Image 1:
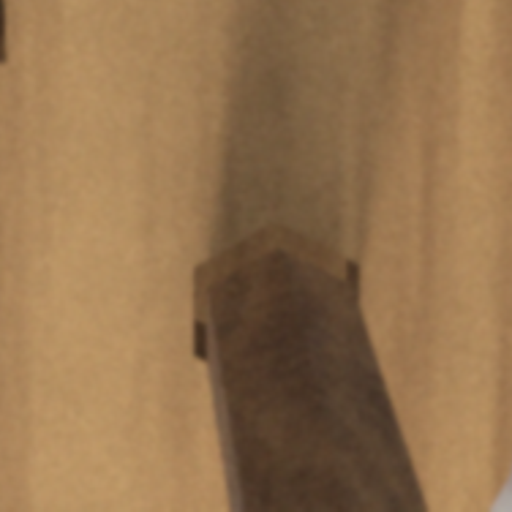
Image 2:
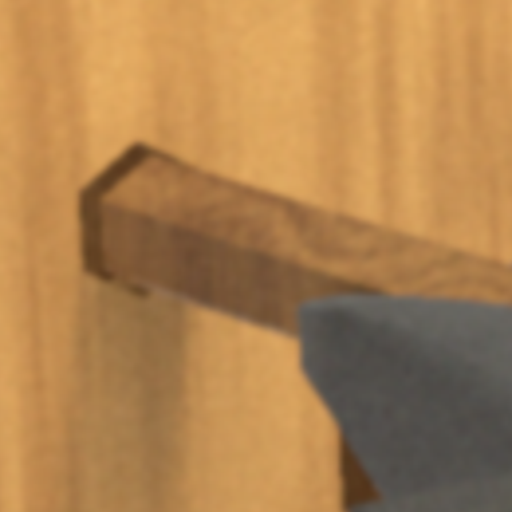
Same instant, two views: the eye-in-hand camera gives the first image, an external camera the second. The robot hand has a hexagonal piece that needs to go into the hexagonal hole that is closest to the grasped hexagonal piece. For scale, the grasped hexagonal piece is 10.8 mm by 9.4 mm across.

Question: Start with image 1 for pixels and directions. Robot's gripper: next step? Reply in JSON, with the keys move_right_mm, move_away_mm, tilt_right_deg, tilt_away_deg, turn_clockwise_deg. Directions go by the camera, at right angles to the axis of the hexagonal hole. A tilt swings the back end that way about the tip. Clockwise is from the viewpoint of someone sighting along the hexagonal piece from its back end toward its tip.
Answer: {"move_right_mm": 0.0, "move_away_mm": 0.0, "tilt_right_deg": 0, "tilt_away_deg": 0, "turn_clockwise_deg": 0}
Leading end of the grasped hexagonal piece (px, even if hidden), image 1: (278, 320)
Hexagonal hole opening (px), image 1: (276, 310)
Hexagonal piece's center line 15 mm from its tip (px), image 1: (308, 445)
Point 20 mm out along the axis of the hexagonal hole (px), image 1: (317, 480)
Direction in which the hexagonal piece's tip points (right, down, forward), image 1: [0.00, -0.20, 0.98]
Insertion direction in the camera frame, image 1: [0.00, -0.20, 0.98]
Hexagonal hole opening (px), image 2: (140, 219)
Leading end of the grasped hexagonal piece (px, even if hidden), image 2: (150, 222)
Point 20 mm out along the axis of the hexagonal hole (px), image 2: (283, 266)
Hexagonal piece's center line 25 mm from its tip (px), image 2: (331, 281)
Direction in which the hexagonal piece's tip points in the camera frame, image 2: [-0.51, -0.22, 0.83]
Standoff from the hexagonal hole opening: 1.4 mm
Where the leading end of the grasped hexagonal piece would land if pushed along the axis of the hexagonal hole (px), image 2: (140, 219)
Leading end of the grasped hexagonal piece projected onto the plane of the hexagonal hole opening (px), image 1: (275, 310)

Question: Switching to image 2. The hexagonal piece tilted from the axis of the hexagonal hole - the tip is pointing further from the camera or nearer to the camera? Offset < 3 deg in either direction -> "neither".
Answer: neither
